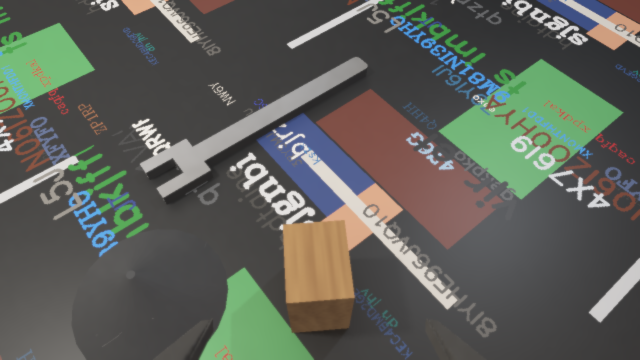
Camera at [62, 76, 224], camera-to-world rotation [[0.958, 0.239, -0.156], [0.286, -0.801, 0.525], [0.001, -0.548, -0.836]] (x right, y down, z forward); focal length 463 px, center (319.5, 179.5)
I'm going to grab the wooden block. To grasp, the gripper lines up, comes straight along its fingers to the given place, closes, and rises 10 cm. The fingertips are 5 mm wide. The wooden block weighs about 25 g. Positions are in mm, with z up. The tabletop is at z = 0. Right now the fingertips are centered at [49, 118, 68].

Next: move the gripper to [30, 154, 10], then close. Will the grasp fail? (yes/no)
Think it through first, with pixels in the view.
Open fingertips: [230, 275] and [376, 275]
Their height above the table: 10 mm
Way in: clear.
The fingers overlap it by 41 mm from their tips.
Width at the pads: 27 mm
Once gripped, the pads press on it head-on.
Weight: about 25 g
Center of mass: [317, 278]
The pads can hold that.
Answer: no

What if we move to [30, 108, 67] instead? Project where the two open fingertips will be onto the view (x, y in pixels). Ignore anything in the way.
[149, 338] and [363, 338]

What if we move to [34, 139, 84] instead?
[185, 237] and [398, 237]

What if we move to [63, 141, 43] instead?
[280, 297] and [457, 296]

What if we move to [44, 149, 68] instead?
[233, 241] and [424, 240]

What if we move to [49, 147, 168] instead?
[174, 21] and [553, 21]
